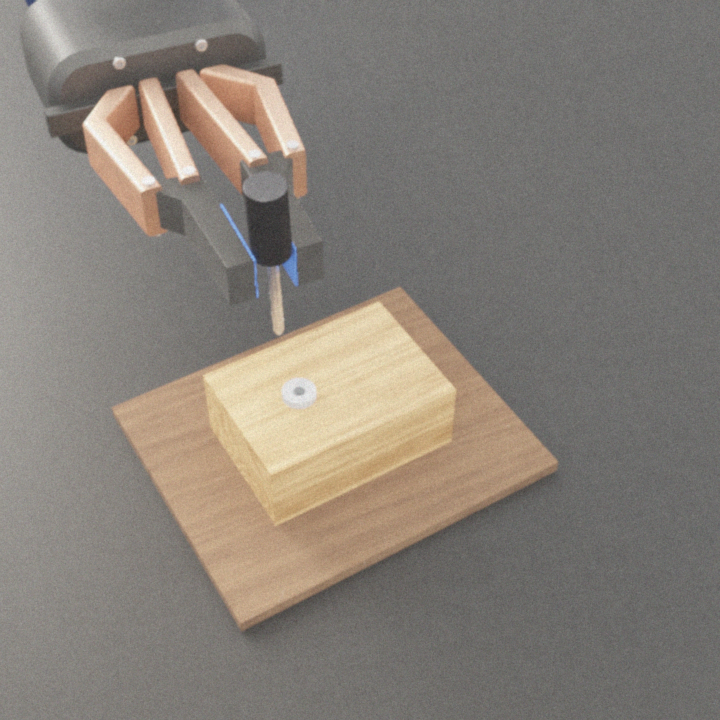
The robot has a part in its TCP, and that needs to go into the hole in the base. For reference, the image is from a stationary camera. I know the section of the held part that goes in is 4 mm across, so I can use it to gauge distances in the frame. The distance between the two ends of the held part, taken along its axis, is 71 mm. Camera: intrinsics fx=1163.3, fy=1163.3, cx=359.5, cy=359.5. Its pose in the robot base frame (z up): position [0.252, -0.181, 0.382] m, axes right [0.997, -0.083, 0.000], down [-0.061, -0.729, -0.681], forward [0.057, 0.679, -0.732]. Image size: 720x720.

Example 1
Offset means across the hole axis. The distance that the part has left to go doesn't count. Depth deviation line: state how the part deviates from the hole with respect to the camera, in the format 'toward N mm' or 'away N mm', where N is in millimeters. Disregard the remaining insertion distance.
toward 3 mm
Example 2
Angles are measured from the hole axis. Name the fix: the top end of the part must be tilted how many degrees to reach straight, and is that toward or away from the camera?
2.2 degrees away from the camera
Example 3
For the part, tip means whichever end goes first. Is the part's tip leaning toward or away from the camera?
It's leaning away from the camera.
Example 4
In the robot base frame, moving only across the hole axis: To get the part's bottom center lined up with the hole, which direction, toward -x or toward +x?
+x
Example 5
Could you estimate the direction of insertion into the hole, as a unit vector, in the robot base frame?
[0.00, 0.00, -1.00]
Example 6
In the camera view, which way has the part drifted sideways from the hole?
To the left
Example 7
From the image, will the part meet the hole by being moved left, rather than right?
No
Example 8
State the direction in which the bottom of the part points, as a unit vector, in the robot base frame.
[0.01, 0.04, -1.00]
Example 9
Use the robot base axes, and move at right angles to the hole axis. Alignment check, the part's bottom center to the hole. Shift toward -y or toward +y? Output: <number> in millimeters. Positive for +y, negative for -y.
+3
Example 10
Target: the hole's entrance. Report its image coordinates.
[298, 390]
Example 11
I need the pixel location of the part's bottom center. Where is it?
[279, 332]
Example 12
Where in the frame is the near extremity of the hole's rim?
[299, 395]
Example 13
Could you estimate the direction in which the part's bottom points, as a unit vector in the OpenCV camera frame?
[0.01, 0.65, 0.76]
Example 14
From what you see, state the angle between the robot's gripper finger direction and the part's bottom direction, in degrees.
93.3 degrees
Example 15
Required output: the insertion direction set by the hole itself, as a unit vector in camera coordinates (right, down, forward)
[0.00, 0.68, 0.73]
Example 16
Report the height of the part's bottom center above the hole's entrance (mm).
36 mm
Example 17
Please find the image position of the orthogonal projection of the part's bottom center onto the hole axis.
[295, 326]
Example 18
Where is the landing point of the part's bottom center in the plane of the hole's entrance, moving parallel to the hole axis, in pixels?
[283, 397]
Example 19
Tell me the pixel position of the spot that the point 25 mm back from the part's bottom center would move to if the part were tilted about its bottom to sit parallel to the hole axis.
[275, 282]
